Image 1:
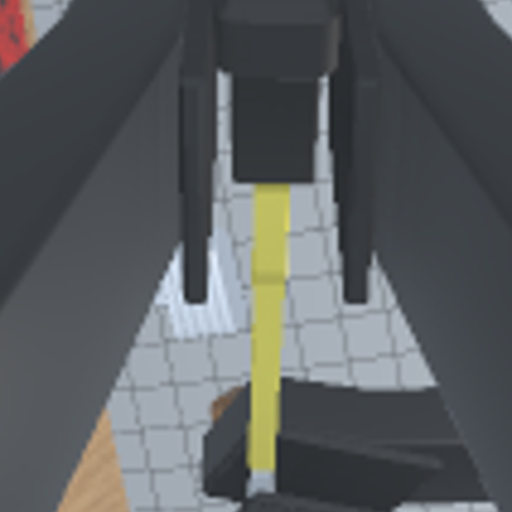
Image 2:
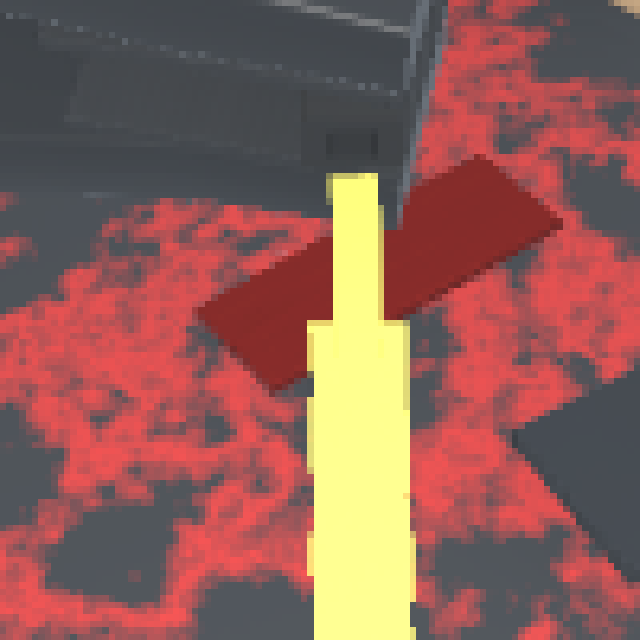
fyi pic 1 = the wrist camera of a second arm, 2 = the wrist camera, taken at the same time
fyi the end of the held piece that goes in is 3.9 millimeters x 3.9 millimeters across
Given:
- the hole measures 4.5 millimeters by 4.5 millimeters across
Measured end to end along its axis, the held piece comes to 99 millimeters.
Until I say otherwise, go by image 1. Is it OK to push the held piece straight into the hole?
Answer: Yes. It's lined up and straight, so slide it straight in.

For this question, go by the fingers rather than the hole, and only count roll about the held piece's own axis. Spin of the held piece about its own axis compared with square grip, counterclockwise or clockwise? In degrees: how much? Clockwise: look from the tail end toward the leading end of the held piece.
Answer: Unclear from this view: somewhere between 18° clockwise and 15° counterclockwise. I'd look again from closer, or from another side.

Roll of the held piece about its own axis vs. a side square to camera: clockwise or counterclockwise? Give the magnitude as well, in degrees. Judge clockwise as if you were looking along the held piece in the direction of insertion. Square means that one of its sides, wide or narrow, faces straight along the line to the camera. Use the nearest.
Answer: Can't tell exactly from this view: probably between 12° clockwise and 32° counterclockwise. I'd look again from closer, or from another side.
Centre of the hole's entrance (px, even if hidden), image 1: (273, 154)
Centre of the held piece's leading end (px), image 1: (272, 178)
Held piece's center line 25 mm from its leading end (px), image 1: (267, 316)
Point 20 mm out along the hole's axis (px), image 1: (270, 272)
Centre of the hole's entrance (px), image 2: (351, 144)
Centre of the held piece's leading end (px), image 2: (354, 184)
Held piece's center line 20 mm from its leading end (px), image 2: (358, 404)
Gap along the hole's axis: 3.9 mm
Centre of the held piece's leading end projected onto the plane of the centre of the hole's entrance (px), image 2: (353, 145)
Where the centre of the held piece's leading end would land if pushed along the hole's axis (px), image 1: (272, 152)

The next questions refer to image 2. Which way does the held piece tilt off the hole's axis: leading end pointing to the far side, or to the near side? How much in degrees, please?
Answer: 0°
